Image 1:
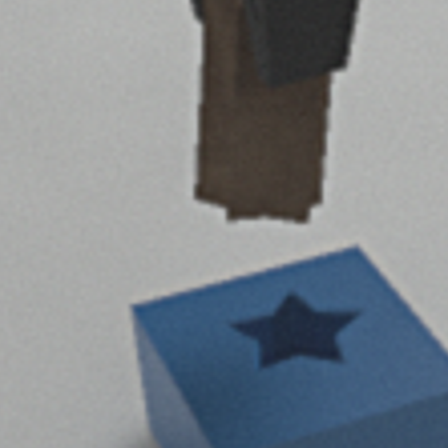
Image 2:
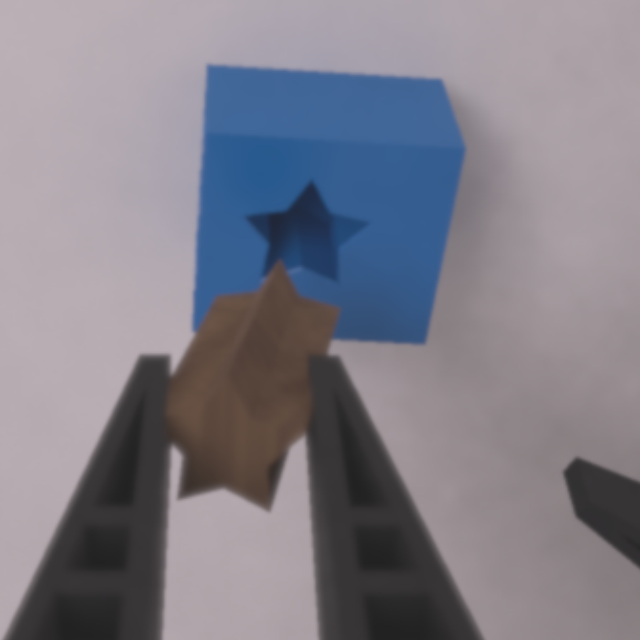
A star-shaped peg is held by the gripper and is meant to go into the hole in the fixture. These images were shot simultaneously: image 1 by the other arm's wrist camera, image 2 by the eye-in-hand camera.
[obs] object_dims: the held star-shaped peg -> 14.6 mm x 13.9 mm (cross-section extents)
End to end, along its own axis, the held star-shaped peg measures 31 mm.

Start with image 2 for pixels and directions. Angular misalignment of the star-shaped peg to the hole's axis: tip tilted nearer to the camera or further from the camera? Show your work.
Tip at [277, 320]
30 mm back along its center line: [226, 445]
If it were straight, that would be at [287, 510]
The difference has a component of 57.8 px nearer to the camera
At about 7.64 px/mm, that's 57.8 / 7.64 = 7.6 mm
Its back end leans asin(7.6 / 30) = 15° that way, so its tip points further from the camera
So: further
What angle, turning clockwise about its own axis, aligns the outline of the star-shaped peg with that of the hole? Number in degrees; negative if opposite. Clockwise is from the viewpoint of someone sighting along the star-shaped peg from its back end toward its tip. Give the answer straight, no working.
4
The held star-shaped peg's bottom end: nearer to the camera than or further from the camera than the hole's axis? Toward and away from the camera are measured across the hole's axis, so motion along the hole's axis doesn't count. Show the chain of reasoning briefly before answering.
Image 2: tip at [277, 320], hole at [305, 238]
Image 1: tip at [260, 208], hole at [295, 330]
Let g be the gap along the axis, d the offset away from image 2's camera, and s the offset to the right in image 2
s ≈ -4.2 mm
In image 2 it looks 9.2 mm out along the axis: 0.55 g + 0.83 d + 0.02 s = 9.2
In image 1 it looks 14.0 mm out along the axis: 0.8 g - 0.29 d - 0.52 s = 14.0
Solving: g = 15.2 mm, d = 1.1 mm
So: further
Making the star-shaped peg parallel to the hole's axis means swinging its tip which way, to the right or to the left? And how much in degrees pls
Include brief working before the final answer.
Tip at [277, 320]
30 mm back along its center line: [226, 445]
If it were straight, that would be at [287, 510]
The difference has a component of 55.2 px to the left
At about 10.57 px/mm, that's 55.2 / 10.57 = 5.2 mm
Its back end leans asin(5.2 / 30) = 10° that way, so its tip points to the right
So: left, 10 deg
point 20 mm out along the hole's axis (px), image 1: [286, 183]
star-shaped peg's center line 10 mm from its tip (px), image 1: [267, 120]
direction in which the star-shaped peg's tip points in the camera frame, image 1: [-0.09, 0.92, 0.37]
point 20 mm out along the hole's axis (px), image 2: [314, 335]
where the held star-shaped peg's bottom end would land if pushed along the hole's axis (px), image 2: [273, 248]
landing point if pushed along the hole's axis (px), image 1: [269, 316]
